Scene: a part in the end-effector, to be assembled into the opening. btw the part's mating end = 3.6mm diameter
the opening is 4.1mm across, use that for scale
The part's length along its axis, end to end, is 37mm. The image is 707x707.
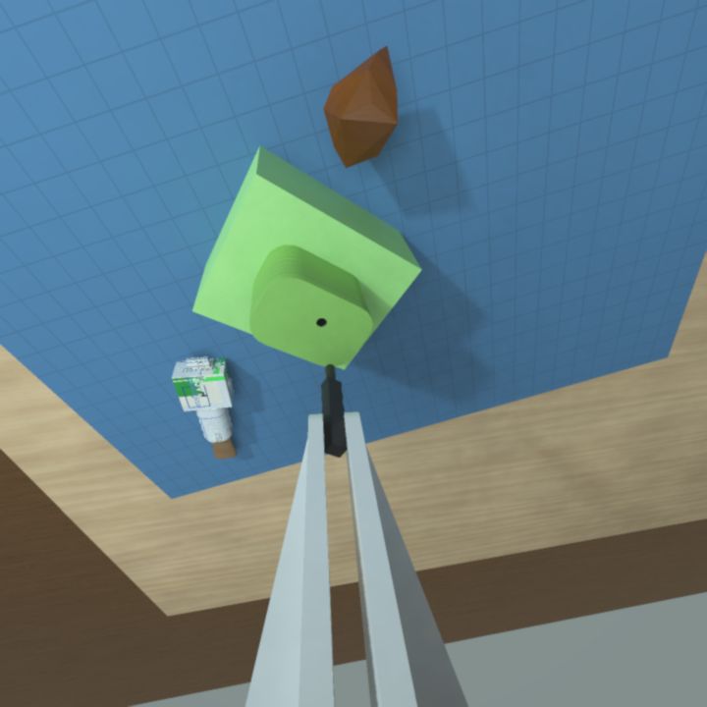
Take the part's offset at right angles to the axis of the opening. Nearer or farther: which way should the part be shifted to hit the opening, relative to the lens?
Nearer

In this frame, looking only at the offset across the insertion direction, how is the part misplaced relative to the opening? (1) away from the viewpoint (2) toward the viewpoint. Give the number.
1

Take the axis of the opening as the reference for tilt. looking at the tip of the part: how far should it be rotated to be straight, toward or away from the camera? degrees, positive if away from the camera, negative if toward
-2°

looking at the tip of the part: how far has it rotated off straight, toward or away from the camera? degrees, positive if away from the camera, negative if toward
+2°

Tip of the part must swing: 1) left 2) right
1
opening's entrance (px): [321, 322]
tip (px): [330, 367]
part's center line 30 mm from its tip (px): [334, 431]
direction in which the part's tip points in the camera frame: [-0.09, -0.60, 0.79]
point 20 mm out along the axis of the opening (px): [326, 353]
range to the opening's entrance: 16.3 cm
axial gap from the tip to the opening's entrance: 27.0 mm
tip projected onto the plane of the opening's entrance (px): [323, 324]
